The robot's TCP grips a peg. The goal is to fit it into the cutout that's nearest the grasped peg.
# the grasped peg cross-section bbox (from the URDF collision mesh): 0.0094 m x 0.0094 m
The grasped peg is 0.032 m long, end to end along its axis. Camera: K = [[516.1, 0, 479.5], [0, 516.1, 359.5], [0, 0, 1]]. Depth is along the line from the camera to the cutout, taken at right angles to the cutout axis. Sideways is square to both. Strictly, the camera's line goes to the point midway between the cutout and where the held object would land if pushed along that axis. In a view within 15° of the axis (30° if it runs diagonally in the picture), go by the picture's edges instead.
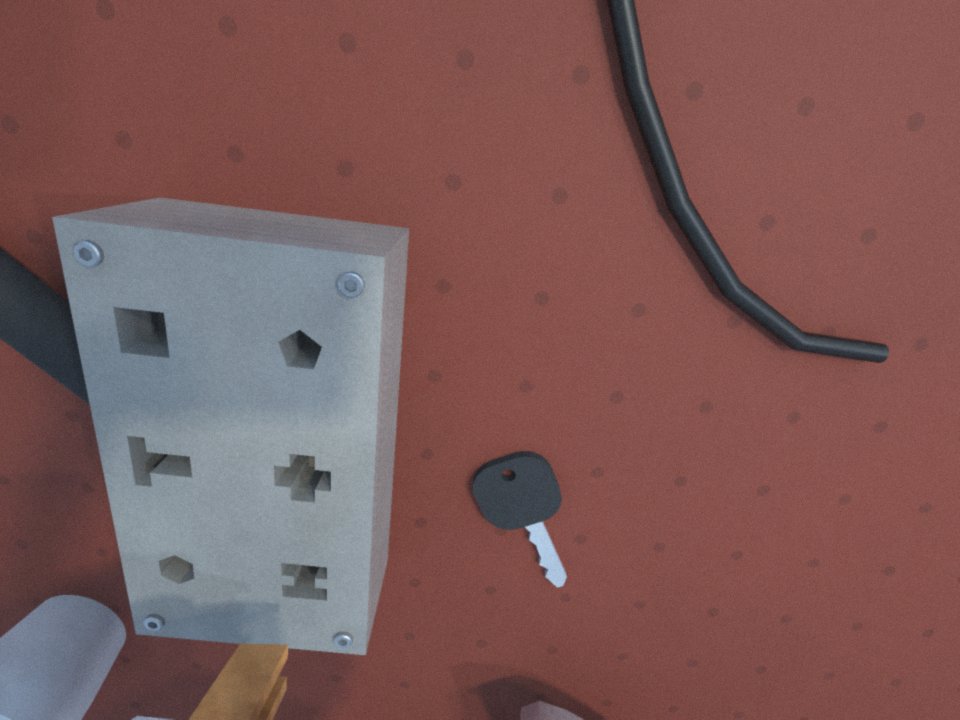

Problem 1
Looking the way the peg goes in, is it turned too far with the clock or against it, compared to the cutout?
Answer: Against it
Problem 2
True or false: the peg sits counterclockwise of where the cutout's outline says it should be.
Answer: True.
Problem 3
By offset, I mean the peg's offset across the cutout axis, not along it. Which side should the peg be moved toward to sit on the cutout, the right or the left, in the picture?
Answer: right
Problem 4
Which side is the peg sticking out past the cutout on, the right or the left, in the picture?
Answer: left
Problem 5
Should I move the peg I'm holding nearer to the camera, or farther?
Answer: I should move it nearer.
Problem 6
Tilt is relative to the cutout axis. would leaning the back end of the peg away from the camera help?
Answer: yes
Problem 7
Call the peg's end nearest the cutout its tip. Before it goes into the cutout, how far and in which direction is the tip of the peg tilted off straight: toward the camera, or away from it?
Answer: 21° away from the camera
